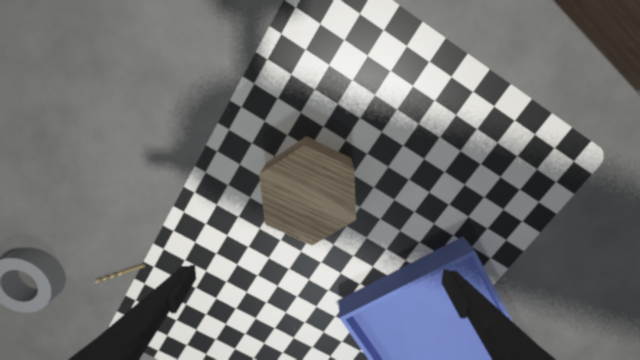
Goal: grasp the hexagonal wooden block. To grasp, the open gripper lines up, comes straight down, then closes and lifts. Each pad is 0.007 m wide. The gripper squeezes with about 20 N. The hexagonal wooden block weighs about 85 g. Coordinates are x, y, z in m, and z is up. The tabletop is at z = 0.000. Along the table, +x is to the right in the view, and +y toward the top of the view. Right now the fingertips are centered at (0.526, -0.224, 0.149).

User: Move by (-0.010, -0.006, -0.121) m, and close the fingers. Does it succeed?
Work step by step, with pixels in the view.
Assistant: Open fingertips: (235, 193) and (378, 195)
Their height above the table: 0.028 m
Way in: clear.
The fingers overlap it by 0.005 m from their tips.
Width at the pads: 0.070 m
Once gripped, the pads press on it about 5° from head-on.
Weight: about 85 g
Center of mass: (309, 190), 0.001 m horizontally from the middle of where it's gripped
The pads can hold that.
Answer: Yes

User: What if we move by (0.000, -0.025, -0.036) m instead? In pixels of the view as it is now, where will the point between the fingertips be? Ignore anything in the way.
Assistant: (319, 277)

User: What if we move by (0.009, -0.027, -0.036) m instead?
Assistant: (335, 281)

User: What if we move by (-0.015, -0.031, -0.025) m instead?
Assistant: (291, 299)

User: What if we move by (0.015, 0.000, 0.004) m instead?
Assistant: (352, 279)
